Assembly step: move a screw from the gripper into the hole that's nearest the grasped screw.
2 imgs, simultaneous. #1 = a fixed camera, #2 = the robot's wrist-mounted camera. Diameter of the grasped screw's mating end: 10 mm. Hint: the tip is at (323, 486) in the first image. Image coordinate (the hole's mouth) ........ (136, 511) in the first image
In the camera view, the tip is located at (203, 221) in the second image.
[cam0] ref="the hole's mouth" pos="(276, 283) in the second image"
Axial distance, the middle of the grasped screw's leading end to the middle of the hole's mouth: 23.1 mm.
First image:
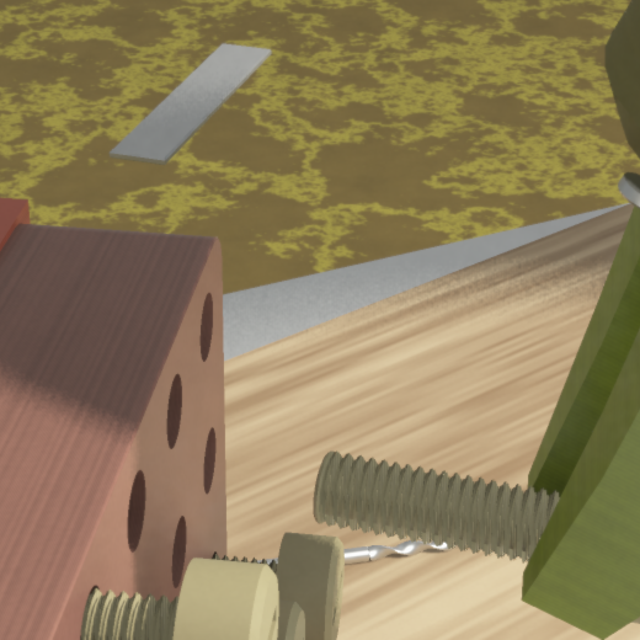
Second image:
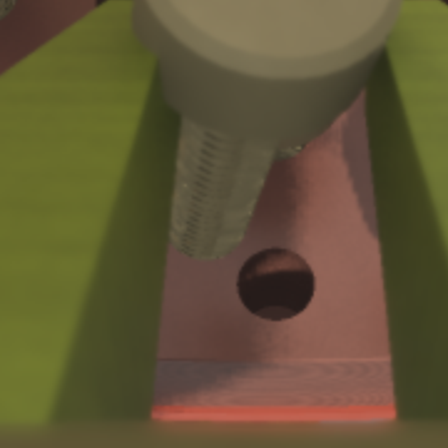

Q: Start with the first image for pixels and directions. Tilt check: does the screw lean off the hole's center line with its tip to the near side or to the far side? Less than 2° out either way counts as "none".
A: Far side

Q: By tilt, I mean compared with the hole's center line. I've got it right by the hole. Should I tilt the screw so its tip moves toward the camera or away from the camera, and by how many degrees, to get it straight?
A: Tip toward the camera, 8°

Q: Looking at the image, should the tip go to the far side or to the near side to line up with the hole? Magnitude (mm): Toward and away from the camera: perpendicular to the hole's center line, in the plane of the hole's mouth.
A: Near side, 6.4 mm

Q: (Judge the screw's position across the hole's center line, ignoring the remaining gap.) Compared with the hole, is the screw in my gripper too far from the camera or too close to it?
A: It's too far from the camera.

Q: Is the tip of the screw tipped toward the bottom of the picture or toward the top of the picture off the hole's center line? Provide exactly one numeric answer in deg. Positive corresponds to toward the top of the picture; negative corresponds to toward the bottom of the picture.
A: +6

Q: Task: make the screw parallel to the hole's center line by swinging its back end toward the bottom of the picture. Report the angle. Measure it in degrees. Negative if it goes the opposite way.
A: -6

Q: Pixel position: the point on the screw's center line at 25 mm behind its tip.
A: (511, 521)

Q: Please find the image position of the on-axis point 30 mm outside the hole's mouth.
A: (369, 531)

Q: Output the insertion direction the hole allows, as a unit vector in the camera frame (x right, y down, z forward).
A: [-0.99, -0.07, 0.12]

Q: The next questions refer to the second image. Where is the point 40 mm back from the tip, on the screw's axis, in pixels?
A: (258, 15)

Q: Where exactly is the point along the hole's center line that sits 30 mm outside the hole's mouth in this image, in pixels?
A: (276, 191)

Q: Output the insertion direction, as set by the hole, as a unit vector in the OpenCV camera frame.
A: [0.00, 0.58, 0.81]

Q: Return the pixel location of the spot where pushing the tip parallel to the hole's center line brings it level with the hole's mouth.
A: (215, 287)

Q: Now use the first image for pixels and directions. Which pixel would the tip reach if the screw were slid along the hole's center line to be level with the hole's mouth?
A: (150, 471)
